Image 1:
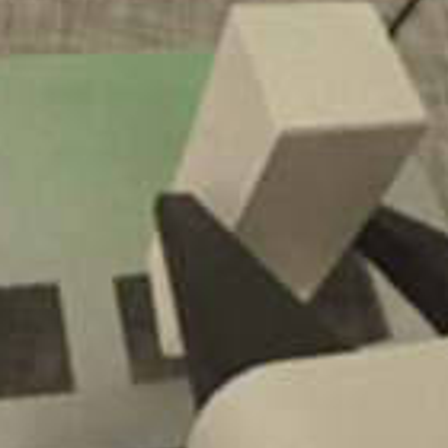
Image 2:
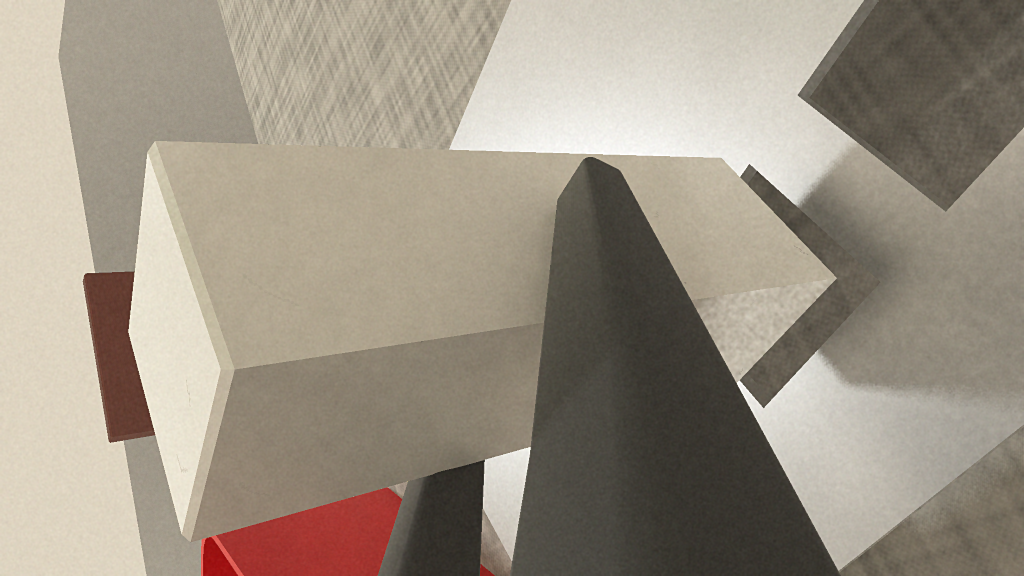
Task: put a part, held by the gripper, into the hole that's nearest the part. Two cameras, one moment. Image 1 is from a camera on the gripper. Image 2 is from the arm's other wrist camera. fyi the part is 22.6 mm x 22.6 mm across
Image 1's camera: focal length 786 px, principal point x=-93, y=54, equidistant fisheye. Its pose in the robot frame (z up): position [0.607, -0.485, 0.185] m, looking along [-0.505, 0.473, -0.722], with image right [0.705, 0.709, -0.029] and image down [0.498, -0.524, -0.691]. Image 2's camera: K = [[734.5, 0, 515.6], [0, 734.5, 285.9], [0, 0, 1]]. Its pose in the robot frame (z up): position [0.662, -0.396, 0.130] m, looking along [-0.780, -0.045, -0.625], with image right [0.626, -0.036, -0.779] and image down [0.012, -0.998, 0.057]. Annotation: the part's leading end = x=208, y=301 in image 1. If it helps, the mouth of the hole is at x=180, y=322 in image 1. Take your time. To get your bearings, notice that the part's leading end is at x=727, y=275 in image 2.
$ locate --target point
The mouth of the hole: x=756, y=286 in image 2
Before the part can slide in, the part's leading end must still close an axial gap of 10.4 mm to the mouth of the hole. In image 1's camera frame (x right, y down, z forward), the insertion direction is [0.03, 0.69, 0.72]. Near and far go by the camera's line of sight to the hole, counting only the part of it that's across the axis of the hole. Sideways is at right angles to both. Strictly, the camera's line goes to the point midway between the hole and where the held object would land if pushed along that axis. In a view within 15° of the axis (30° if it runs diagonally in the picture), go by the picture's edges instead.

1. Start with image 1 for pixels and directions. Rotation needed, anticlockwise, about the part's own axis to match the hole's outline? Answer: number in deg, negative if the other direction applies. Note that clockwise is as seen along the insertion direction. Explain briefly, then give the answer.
Across its tip, its midline runs from x=157, y=305 to x=257, y=295
Matched to the hole, that would run from x=158, y=308 to x=256, y=293
So it's rolled about 3° clockwise
So: 3
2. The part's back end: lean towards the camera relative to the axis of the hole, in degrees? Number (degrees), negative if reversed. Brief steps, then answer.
If it were straight, the part would be seen about 31° from end-on
It's seen about 30° from end-on
Its back end leans 31 - 30 = 1° nearer to the camera, so its tip points further from the camera
So: 1
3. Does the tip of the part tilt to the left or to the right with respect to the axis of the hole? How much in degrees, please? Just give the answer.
right, 2°
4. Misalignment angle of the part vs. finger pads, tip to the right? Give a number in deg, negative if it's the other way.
4
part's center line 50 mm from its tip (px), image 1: x=286, y=155
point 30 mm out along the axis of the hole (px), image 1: x=222, y=253
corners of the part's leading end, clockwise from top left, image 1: x=150, y=259, x=246, y=251, x=267, y=343, x=165, y=354
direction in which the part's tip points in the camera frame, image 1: [0.07, 0.69, 0.72]
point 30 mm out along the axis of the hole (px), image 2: x=616, y=300
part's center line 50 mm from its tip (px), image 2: x=405, y=316
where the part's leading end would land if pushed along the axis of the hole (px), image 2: x=770, y=272
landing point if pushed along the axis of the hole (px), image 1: x=194, y=322
